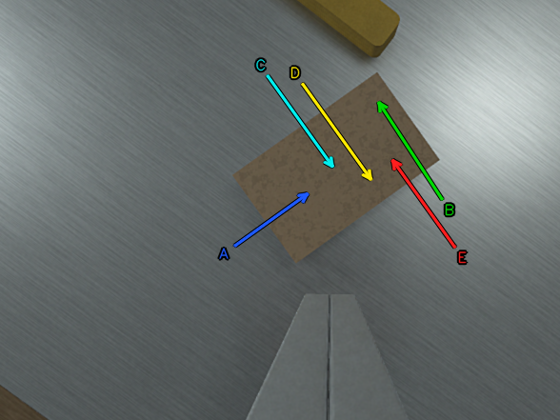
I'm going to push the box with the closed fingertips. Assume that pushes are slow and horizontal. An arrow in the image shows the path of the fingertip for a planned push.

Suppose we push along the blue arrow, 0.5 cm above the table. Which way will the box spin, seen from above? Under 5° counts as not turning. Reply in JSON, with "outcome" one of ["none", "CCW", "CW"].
{"outcome": "none"}
